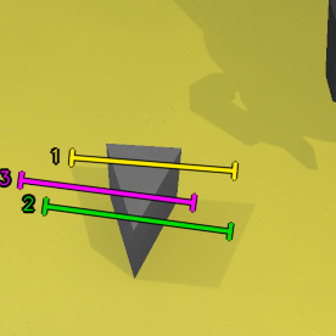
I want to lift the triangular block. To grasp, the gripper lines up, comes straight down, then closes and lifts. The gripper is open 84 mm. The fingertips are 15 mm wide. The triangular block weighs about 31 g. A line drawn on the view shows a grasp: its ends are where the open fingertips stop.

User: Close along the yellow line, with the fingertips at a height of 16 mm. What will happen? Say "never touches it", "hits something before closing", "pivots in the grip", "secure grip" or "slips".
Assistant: never touches it
